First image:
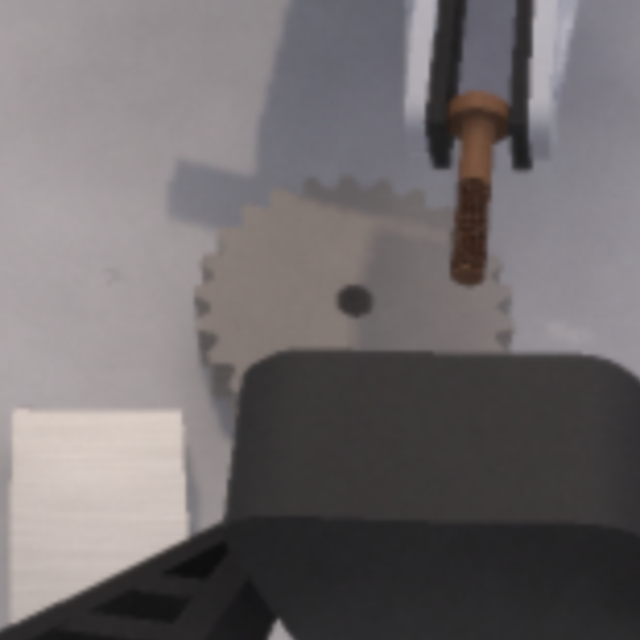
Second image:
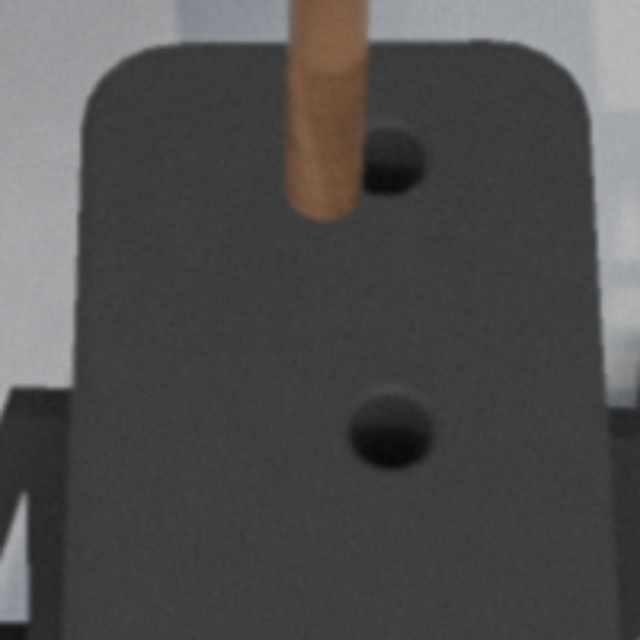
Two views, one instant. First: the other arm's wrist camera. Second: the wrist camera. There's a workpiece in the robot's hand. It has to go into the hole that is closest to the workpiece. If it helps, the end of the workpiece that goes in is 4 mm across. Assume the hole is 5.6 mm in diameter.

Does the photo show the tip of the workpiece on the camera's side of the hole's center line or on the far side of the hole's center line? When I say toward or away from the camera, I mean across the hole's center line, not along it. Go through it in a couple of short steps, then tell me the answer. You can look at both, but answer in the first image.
The first image: leading end at (467, 277), hole at (502, 477)
The second image: leading end at (323, 189), hole at (391, 428)
Let g be the gap along the axis, d the offset away from the first image's camera, and s the offset to the right in the first image
s ≈ -4.4 mm
In the first image it looks 21.7 mm out along the axis: 0.92 g - 0.39 d - 0.01 s = 21.7
In the second image it looks 12.4 mm out along the axis: 0.48 g + 0.86 d + 0.16 s = 12.4
Solving: g = 24.3 mm, d = 1.7 mm
Final answer: far side
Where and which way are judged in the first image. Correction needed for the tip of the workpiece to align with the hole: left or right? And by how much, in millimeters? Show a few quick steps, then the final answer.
Leading end at (467, 277), hole at (502, 477)
Gap along the axis ≈ 24.2 mm
Pushed straight in, it lands at (458, 481)
Its miss has a component of 44.2 px left
Scale that way ≈ 10.13 px/mm
Offset = 44.2 / 10.13 = 4.4 mm
Final answer: right, 4.4 mm
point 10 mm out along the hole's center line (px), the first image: (504, 389)
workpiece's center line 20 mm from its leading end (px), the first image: (478, 130)
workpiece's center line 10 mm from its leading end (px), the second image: (326, 69)
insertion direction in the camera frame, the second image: [0.02, 0.31, 0.95]
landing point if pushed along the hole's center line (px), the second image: (321, 411)
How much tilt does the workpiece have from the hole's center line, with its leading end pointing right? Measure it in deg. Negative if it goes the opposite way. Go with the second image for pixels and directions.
-1
